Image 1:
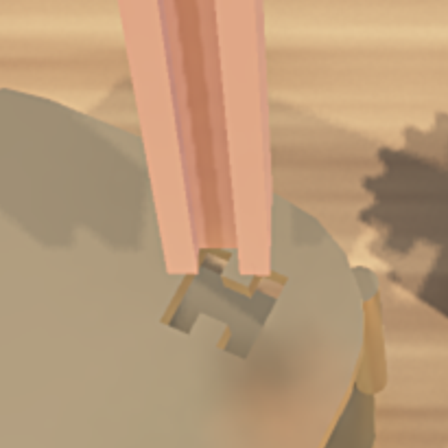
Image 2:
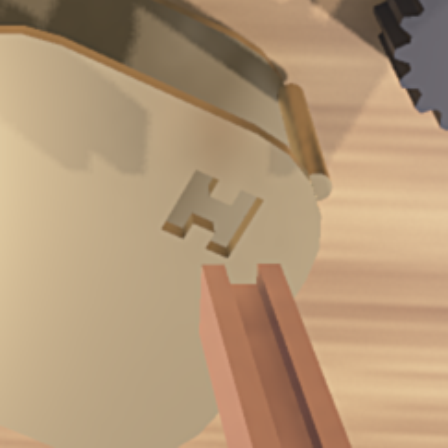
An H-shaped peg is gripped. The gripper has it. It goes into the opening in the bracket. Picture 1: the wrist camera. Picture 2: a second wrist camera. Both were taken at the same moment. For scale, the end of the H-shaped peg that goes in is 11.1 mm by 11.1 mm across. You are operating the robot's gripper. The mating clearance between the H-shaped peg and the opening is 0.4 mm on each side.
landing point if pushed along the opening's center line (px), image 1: (243, 306)
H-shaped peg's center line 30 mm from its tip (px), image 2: (281, 430)
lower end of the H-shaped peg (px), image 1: (220, 229)
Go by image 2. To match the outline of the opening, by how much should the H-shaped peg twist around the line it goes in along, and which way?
Clockwise, 26°.
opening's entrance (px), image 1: (224, 299)
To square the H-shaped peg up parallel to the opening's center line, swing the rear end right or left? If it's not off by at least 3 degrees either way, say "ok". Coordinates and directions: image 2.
left
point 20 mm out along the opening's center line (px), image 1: (200, 227)
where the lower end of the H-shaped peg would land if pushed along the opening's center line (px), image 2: (227, 220)
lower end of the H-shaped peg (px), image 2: (239, 298)
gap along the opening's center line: 21.2 mm
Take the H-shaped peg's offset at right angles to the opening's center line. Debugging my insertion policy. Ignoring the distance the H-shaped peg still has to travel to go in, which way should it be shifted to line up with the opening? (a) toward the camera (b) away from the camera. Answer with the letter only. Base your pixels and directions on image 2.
a
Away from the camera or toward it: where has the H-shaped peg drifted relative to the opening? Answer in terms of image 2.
Away from it
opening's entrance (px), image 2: (212, 214)
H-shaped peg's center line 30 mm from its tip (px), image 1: (202, 68)
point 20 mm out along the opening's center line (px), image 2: (221, 287)
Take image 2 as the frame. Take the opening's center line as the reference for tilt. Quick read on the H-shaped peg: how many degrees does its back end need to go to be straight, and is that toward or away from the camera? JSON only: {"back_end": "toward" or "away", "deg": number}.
{"back_end": "away", "deg": 2}
